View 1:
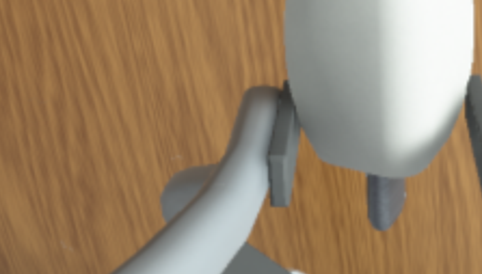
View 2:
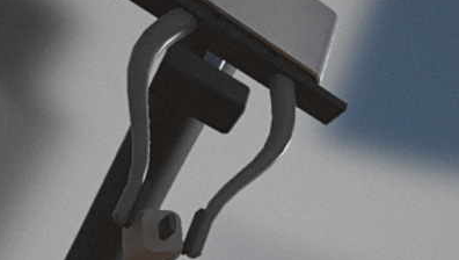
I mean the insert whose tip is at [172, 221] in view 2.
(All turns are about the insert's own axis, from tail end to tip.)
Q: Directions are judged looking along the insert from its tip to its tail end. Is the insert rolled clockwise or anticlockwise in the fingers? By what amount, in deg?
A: Anticlockwise, 26 deg
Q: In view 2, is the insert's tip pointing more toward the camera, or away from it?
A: Toward
